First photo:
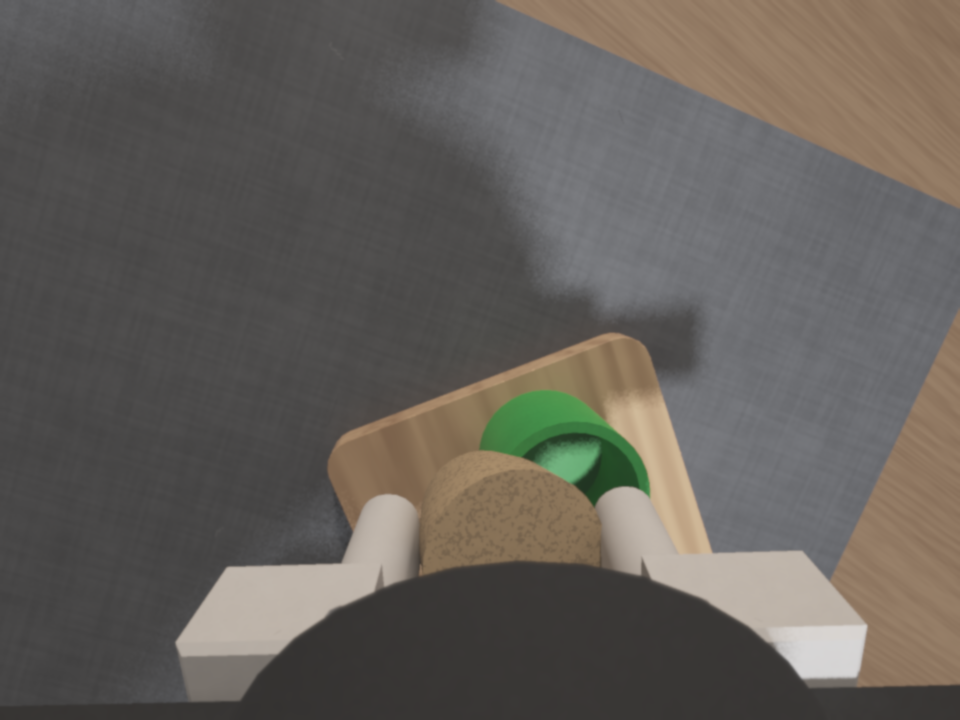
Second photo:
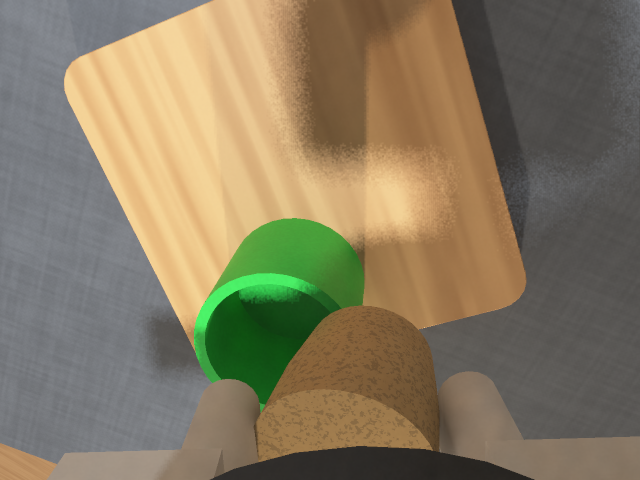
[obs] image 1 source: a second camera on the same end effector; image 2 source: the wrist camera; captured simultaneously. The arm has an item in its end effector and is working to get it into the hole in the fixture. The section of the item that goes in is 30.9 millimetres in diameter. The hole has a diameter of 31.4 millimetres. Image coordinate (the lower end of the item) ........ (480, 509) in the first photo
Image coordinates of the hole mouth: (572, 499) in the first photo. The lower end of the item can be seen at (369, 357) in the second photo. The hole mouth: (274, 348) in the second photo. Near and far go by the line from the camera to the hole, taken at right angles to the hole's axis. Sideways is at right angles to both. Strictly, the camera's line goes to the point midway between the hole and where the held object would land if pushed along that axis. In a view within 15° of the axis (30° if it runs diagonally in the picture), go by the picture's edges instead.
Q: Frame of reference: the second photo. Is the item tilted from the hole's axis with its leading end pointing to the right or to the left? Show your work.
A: Leading end at (369, 357)
20 mm back along its center line: (352, 425)
If it were straight, that would be at (365, 419)
The difference has a component of 11.5 px to the left
At about 5.51 px/mm, that's 11.5 / 5.51 = 2.1 mm
Its rear end leans asin(2.1 / 20) = 6° that way, so its leading end points to the right
=> right

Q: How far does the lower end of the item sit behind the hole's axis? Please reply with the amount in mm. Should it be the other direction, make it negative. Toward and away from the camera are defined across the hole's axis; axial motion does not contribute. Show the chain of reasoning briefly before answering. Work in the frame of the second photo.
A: The second photo: leading end at (369, 357), hole at (274, 348)
The first photo: leading end at (480, 509), hole at (572, 499)
Let g be the gap along the axis, d the offset away from the second photo's camera, and s the offset to the right in the second photo
s ≈ 20.6 mm
In the second photo it looks -4.5 mm out along the axis: 0.57 g + 0.81 d - 0.11 s = -4.5
In the first photo it looks -8.5 mm out along the axis: 0.45 g - 0.67 d - 0.59 s = -8.5
Solving: g = 2.0 mm, d = -4.1 mm
=> -4.1

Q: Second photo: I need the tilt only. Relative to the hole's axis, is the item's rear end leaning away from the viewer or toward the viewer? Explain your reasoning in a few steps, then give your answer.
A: If it were straight, the item would be seen about 34° from end-on
It's seen about 40° from end-on
Its rear end leans 40 - 34 = 6° away from the viewer, so its leading end points toward the viewer
=> away

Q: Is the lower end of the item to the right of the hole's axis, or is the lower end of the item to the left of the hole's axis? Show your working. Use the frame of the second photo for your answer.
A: Leading end at (369, 357), hole at (274, 348)
Gap along the axis ≈ 2.1 mm
Pushed straight in, it lands at (370, 351)
Its miss has a component of 94.8 px to the right
Scale that way ≈ 4.6 px/mm
Offset = 94.8 / 4.6 = 20.6 mm
=> right
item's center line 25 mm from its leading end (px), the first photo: (511, 554)
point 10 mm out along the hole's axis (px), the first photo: (584, 518)
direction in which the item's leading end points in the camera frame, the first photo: [-0.21, -0.07, 0.98]
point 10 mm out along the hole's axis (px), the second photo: (265, 374)
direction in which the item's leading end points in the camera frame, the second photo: [0.24, -0.46, 0.86]
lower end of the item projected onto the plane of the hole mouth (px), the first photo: (480, 505)
